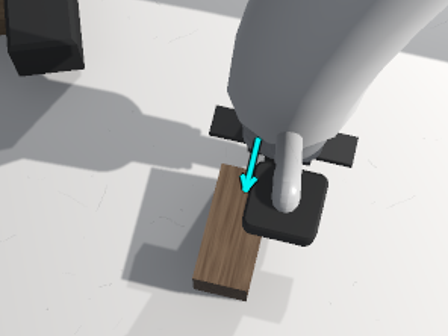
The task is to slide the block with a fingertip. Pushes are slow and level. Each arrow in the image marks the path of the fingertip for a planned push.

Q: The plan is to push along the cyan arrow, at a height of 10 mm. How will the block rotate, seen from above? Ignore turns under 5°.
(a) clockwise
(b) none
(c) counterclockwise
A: b
